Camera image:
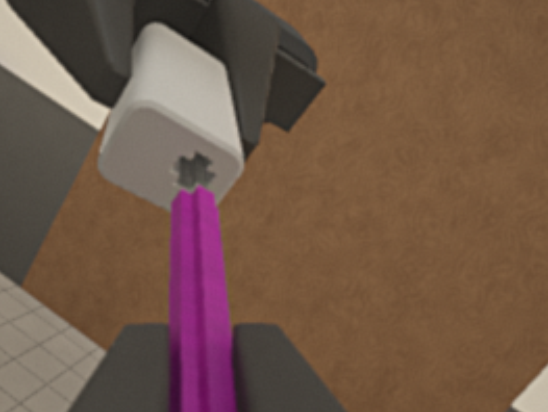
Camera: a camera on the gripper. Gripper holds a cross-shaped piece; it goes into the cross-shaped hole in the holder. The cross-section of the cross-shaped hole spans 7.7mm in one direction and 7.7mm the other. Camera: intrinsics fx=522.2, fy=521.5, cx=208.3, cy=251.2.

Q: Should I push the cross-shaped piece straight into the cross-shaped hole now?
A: Yes. It's lined up and straight, so guide it straight in.

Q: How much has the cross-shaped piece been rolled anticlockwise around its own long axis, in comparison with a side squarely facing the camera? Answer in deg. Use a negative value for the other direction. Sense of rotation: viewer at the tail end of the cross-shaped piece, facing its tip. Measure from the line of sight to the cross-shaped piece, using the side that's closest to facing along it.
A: -34

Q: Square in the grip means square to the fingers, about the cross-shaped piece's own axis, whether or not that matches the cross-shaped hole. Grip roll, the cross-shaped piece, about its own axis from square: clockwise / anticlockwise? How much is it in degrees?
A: Clockwise, 31 degrees
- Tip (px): (194, 204)
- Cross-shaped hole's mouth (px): (193, 172)
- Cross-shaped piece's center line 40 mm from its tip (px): (202, 397)
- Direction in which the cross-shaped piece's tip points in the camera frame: [-0.04, -0.62, 0.79]
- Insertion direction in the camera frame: [-0.04, -0.61, 0.79]
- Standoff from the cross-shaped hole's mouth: 11.3 mm
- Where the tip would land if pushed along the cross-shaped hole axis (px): (193, 172)
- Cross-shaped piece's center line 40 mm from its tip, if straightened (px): (202, 397)
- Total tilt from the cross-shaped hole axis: 0 degrees
